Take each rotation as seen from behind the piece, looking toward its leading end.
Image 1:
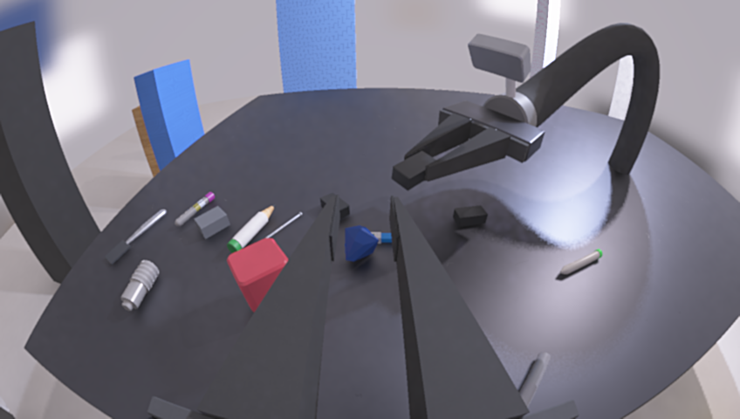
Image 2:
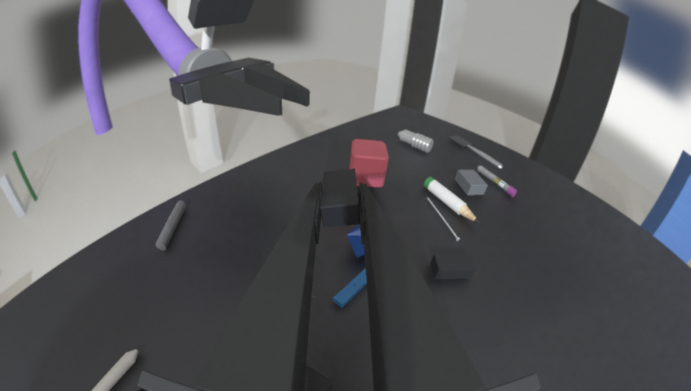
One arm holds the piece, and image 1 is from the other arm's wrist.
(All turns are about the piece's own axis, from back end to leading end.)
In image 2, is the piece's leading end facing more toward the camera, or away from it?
Away

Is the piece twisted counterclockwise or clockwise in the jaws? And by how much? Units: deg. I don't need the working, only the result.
7° counterclockwise

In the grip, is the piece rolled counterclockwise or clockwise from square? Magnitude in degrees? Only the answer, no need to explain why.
7° counterclockwise
